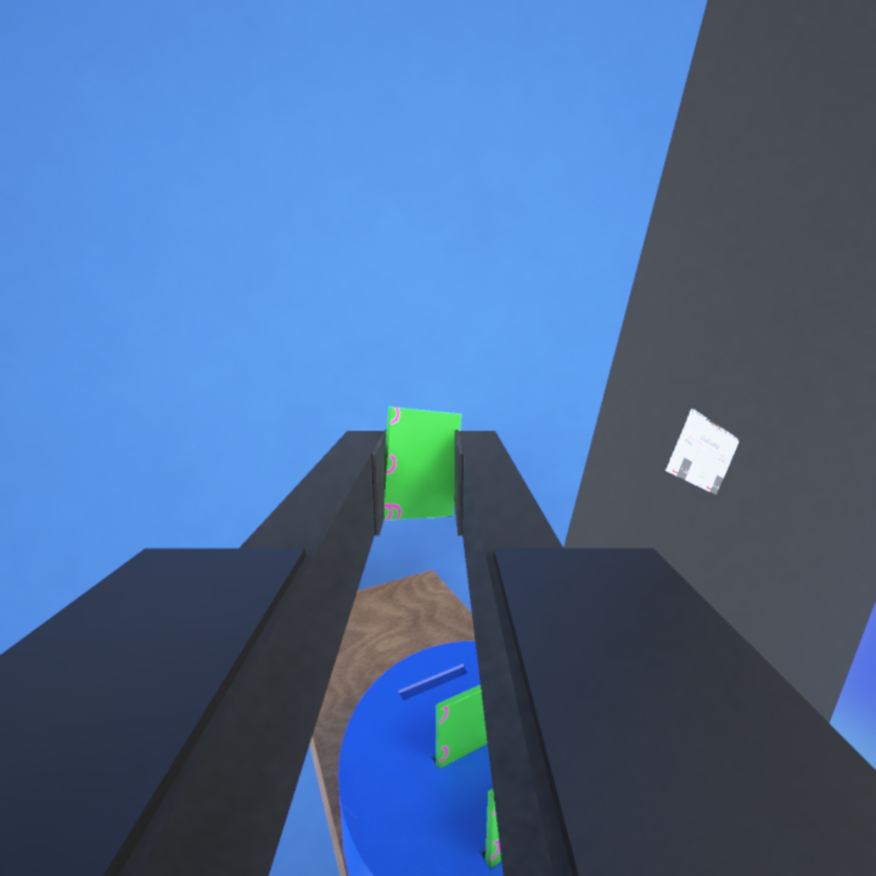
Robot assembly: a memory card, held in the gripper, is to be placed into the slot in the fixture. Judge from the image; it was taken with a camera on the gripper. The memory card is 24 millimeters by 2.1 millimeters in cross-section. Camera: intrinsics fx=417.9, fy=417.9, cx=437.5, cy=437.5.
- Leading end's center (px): x=418, y=517
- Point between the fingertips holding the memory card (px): x=421, y=464
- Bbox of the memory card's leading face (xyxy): [379, 514, 453, 520]
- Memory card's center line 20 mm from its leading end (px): x=423, y=450
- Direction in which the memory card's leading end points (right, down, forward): [-0.08, 1.00, 0.03]
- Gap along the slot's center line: 65.4 mm
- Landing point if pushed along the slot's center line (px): x=420, y=696
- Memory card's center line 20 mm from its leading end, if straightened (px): x=417, y=453
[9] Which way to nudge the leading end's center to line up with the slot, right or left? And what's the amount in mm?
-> 5.0 mm right
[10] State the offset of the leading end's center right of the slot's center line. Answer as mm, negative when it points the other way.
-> -5.0
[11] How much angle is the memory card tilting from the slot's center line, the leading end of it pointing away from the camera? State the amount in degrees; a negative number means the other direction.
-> -12
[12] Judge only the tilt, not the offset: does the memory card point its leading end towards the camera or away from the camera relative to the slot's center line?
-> Towards
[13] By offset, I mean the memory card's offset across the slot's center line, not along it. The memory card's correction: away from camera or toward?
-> Away from the camera.
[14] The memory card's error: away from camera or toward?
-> Toward the camera.
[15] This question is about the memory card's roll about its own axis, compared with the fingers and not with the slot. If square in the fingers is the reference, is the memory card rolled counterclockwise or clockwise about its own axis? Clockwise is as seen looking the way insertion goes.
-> Counterclockwise
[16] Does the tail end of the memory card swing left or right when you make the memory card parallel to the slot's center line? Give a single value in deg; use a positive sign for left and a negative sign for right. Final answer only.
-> 5
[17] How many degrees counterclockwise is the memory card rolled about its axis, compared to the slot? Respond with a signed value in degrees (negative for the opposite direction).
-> 4
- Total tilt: 13°
